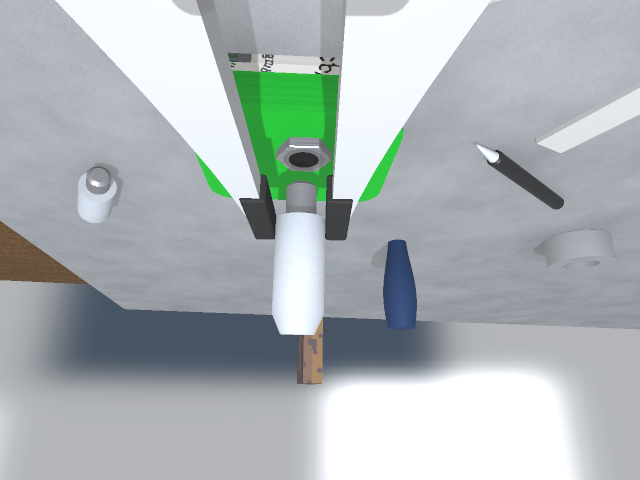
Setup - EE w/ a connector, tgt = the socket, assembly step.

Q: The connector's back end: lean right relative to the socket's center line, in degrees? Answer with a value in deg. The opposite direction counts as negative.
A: 0
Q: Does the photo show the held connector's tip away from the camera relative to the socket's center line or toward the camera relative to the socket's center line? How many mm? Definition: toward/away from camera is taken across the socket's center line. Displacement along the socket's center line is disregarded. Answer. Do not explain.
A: 2.1 mm toward
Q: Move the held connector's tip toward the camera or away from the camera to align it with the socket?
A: Away
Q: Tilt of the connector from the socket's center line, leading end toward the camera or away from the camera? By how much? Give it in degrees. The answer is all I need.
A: 6° toward
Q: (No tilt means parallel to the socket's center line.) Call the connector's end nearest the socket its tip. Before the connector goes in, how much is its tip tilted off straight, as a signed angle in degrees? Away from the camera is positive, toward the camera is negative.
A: -6°
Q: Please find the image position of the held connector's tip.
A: (301, 184)
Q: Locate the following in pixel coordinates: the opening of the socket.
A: (303, 160)
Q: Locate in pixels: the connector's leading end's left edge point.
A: (291, 183)
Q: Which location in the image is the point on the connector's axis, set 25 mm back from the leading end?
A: (299, 248)
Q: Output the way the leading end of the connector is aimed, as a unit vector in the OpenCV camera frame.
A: [0.02, -0.97, 0.24]
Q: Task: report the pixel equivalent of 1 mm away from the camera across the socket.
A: 1.3
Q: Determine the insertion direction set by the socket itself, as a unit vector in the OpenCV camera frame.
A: [0.01, -0.94, 0.34]
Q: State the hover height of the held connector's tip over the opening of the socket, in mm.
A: 11.7
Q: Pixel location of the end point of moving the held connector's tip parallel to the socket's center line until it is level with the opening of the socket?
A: (302, 157)
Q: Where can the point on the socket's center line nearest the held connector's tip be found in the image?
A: (303, 186)
